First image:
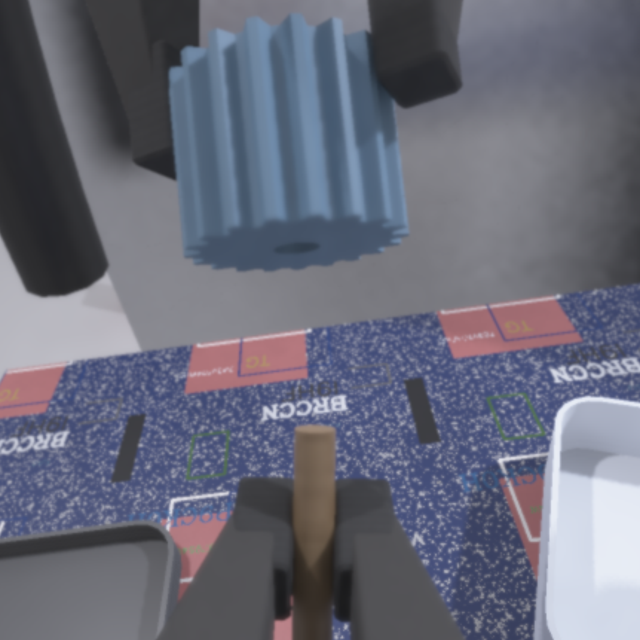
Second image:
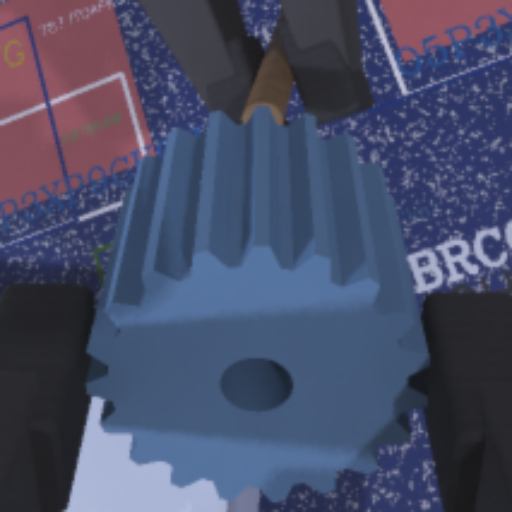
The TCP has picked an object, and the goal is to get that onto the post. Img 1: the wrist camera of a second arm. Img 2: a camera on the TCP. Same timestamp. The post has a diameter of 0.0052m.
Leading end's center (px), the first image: (296, 248)
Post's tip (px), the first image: (315, 428)
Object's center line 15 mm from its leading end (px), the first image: (285, 134)
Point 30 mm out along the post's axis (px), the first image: (318, 189)
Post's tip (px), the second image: (262, 120)
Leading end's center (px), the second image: (258, 225)
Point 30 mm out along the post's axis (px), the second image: (216, 263)
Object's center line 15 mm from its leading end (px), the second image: (257, 328)
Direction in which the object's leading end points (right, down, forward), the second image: [0.04, -0.45, 0.89]
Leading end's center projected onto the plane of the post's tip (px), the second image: (286, 122)
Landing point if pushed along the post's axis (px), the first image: (294, 426)
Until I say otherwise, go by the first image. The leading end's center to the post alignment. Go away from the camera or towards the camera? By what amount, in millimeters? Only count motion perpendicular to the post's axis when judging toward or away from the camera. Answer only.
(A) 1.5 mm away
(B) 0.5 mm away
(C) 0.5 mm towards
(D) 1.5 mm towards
D
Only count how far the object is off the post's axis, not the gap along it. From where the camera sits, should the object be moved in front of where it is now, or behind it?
in front
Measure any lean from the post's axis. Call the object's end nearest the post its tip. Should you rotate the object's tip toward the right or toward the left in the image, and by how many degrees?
Toward the left, 7°
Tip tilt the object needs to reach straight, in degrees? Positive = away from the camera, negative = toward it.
+6°
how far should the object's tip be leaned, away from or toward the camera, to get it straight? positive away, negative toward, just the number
+6°
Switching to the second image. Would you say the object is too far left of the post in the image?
No
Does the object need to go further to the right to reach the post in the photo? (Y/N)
N
